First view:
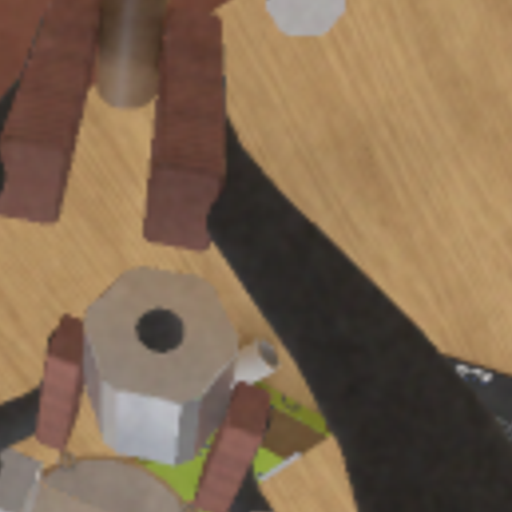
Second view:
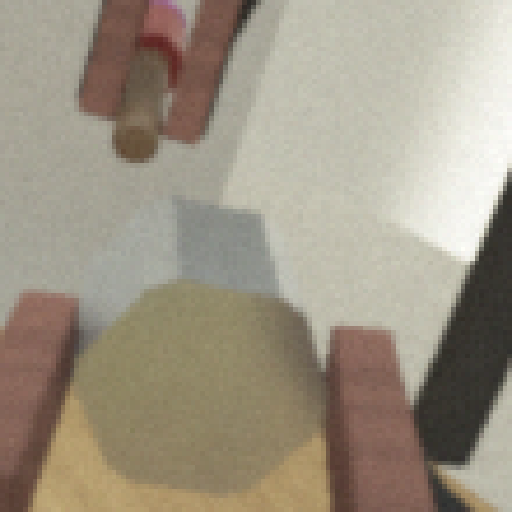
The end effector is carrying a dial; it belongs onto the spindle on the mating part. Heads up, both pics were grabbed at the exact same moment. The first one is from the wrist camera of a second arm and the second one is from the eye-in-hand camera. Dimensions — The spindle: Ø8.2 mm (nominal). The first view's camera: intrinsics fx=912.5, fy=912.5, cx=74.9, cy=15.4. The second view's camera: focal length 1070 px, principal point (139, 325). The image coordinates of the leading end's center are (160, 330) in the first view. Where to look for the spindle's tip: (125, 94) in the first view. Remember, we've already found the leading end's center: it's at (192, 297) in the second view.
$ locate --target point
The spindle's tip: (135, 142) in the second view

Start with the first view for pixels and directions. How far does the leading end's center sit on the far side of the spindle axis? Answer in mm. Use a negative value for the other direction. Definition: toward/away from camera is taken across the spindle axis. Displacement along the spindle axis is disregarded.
-0.7
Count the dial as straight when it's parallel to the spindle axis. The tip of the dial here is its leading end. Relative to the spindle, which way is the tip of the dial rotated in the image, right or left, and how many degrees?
Left, 4 degrees
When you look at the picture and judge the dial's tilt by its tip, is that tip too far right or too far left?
The tip is too far left.
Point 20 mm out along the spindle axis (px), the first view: (116, 188)
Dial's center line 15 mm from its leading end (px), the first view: (157, 374)
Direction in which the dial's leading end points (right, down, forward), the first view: [-0.03, -0.77, -0.64]
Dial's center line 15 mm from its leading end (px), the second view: (199, 360)
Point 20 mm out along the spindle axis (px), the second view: (128, 183)
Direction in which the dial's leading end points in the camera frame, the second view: [-0.01, -0.48, 0.88]
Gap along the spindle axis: 54.8 mm
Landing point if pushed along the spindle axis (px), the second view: (194, 153)
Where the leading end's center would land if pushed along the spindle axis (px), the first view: (198, 108)
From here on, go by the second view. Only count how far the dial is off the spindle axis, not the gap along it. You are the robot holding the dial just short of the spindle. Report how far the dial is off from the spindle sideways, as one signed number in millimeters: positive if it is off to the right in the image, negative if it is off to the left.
+10.0 mm
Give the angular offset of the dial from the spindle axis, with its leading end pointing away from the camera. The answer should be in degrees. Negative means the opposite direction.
-1
